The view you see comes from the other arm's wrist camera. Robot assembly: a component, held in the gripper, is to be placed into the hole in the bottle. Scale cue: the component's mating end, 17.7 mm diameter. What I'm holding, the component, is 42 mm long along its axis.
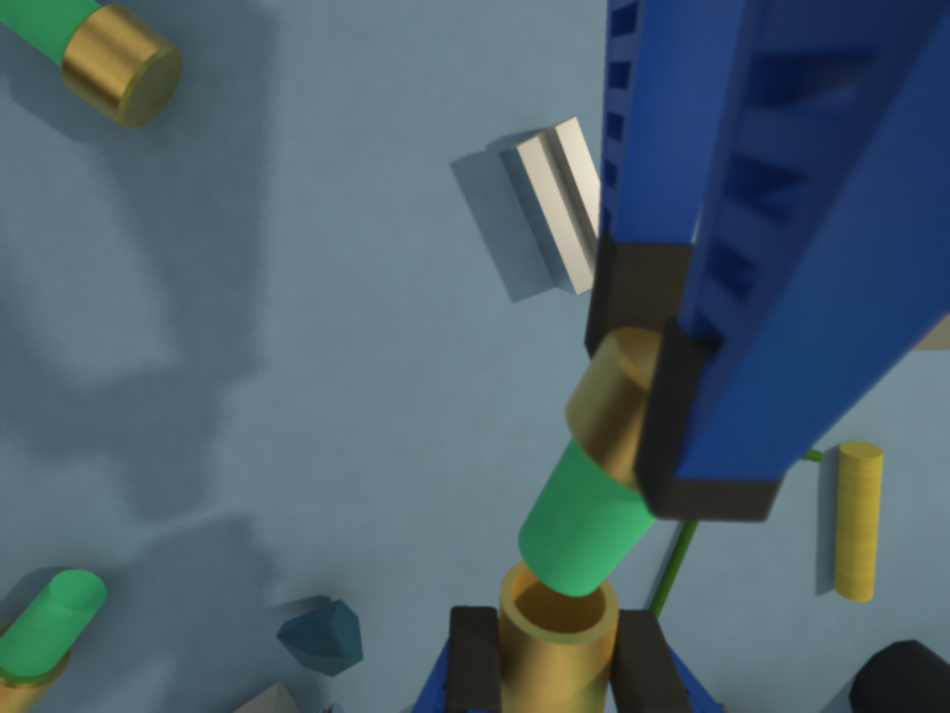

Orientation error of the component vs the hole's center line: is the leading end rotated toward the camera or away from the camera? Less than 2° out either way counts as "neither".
away

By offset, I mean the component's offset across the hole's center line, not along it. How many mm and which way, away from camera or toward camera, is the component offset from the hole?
3.5 mm toward the camera.

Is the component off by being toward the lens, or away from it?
Toward the lens, 3.5 mm.

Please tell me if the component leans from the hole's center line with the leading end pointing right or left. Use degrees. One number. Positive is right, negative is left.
-22

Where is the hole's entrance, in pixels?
(558, 595)

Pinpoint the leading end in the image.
(559, 554)

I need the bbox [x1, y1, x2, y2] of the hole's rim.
[511, 562, 605, 633]

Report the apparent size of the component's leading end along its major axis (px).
96

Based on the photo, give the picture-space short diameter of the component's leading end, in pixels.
60

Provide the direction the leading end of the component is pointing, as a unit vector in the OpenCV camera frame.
[-0.37, 0.81, 0.46]

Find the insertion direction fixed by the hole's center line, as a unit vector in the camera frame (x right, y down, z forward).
[-0.02, 0.95, 0.33]

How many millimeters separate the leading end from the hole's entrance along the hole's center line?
12.4 mm

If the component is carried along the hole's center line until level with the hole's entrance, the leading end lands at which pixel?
(554, 608)

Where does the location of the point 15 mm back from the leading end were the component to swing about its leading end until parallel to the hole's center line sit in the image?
(565, 482)

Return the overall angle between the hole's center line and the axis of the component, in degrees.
23
